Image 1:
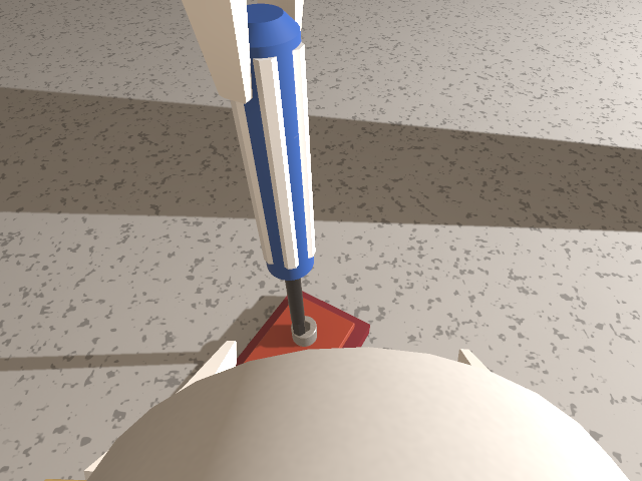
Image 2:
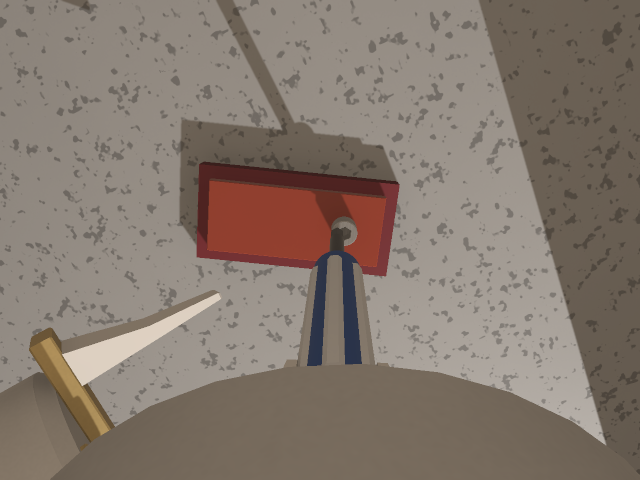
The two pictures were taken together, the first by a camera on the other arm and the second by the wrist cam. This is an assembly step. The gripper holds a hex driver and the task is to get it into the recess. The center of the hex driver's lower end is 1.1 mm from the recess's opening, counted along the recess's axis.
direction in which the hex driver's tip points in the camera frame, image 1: [0.00, 0.65, 0.76]
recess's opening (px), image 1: [303, 326]
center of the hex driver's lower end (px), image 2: [336, 233]
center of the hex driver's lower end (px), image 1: [299, 330]
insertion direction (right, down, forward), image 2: [0.02, -0.29, 0.96]
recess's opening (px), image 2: [344, 233]
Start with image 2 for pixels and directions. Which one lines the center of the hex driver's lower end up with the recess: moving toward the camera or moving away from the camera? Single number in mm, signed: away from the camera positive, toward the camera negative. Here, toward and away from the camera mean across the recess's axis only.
0.6
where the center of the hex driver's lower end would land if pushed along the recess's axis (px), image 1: [299, 332]
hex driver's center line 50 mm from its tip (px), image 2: [336, 276]
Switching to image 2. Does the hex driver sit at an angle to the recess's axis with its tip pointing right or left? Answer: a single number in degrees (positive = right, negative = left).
1
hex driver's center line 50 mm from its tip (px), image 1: [289, 256]
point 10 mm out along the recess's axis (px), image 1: [302, 314]
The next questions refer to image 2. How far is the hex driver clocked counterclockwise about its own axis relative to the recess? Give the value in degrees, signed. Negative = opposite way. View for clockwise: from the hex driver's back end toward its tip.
4
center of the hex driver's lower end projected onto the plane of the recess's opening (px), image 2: [336, 232]
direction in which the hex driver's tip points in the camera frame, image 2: [0.03, -0.29, 0.96]
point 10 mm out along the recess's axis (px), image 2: [345, 240]
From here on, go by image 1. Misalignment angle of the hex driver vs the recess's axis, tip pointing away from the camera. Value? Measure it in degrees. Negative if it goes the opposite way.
1
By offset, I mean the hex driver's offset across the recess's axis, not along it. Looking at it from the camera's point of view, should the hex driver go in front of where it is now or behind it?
behind
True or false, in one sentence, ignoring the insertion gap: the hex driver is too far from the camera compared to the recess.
False, it is not too far from the camera.
